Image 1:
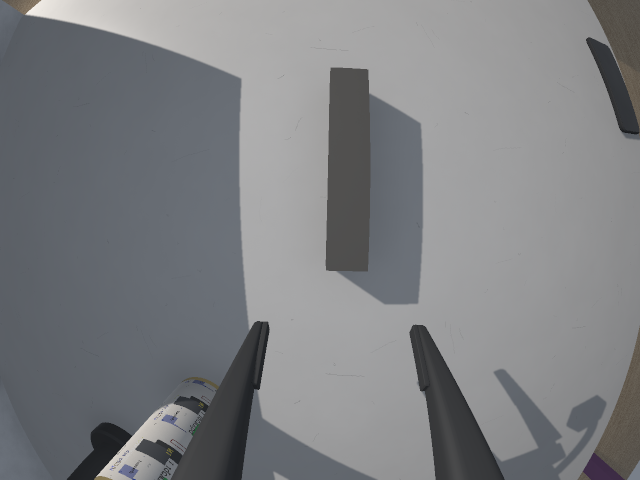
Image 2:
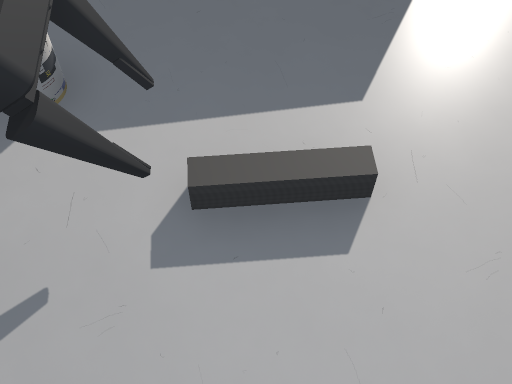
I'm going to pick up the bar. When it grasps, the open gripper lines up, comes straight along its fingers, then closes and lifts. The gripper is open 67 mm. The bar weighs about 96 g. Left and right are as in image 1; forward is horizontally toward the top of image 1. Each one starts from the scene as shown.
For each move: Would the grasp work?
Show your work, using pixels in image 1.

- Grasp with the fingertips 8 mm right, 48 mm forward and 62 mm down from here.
Open fingertips: (297, 223) and (396, 227)
Their height above the table: 14 mm
Way in: clear.
The fingers overlap it by 23 mm from their tips.
Width at the pads: 25 mm
Once gripped, the pads press on it head-on.
Weight: about 96 g
Center of mass: (347, 166)
The pads can hold that.
Answer: Yes.

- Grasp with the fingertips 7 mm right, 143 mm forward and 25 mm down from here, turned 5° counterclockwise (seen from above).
Open fingertips: (291, 69) and (402, 68)
Their height above the table: 50 mm
Way in: clear.
Between the pads: nothing. They close 22 mm short of it.
Answer: No.

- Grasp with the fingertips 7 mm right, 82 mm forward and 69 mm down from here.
Open fingertips: (296, 174) and (392, 179)
Their height above the table: 7 mm
Way in: clear.
The fingers overlap it by 31 mm from their tips.
Width at the pads: 25 mm
Once gripped, the pads press on it head-on.
Weight: about 96 g
Center of mass: (347, 166)
The pads can hold that.
Answer: Yes.

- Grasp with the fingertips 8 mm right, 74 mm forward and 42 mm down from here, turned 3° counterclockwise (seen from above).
Open fingertips: (295, 182) and (405, 182)
Their height above the table: 33 mm
Way in: clear.
Between the pads: nothing. They close 1 mm short of it.
Answer: No.

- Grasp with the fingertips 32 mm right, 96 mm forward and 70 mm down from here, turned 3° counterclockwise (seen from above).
Open fingertips: (333, 158) and (423, 160)
Their height above the table: 6 mm
Way in: a finger hits the bar at (332, 182).
Answer: No.

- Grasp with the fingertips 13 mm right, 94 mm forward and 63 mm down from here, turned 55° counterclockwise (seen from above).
Open fingertips: (325, 196) and (382, 123)
Their height above the table: 13 mm
Way in: a finger hits the bar at (343, 211).
Answer: No.
